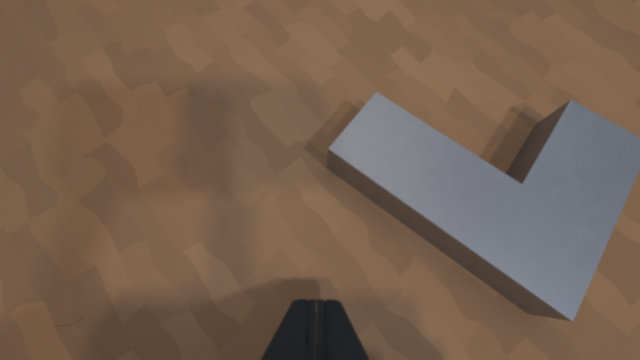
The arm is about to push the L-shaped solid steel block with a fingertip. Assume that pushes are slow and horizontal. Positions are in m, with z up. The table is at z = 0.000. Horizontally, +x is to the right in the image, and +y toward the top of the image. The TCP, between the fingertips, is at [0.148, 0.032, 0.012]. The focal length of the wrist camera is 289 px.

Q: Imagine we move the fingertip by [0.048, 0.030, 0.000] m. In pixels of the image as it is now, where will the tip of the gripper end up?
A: [456, 209]

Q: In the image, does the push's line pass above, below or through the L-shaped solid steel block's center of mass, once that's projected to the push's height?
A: Through it

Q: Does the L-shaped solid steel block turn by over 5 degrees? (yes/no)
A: no

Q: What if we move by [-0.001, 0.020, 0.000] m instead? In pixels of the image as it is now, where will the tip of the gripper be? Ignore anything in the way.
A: [313, 239]

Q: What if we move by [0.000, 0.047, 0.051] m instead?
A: [317, 57]

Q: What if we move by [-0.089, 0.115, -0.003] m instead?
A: [117, 21]

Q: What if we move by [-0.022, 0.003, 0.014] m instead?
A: [231, 295]
